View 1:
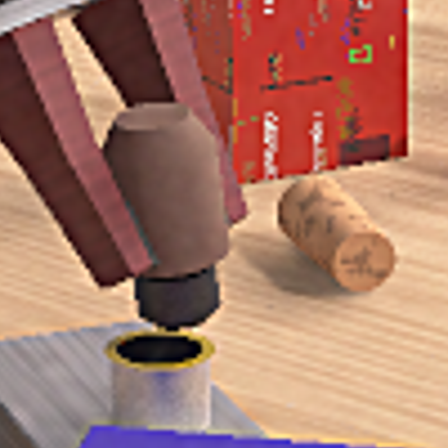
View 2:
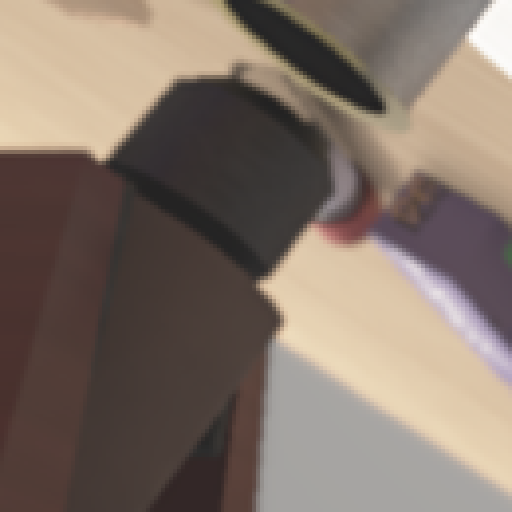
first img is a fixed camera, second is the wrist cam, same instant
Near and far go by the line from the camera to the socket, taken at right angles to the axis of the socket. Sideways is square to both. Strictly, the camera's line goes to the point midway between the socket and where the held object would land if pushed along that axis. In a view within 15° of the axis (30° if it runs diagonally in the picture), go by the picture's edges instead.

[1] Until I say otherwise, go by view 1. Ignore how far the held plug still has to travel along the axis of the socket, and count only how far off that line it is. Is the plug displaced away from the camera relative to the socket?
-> Yes
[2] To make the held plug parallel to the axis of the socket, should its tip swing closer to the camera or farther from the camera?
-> closer
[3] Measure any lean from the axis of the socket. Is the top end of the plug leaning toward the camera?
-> Yes
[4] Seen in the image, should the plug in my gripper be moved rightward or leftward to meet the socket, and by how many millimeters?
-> Leftward, 4.3 mm
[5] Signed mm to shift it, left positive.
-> 4.3 mm
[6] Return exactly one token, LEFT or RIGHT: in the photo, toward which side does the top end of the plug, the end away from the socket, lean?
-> LEFT
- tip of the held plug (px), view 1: [180, 318]
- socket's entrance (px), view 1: [159, 349]
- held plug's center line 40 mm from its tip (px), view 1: [154, 130]
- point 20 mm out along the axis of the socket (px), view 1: [157, 254]
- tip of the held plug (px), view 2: [272, 117]
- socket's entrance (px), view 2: [304, 52]
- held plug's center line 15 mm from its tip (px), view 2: [157, 257]
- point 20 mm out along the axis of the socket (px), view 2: [142, 244]
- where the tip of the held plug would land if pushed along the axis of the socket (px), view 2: [309, 73]
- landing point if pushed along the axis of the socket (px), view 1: [181, 342]
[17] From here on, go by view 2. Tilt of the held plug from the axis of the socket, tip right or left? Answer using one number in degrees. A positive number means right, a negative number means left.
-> -1
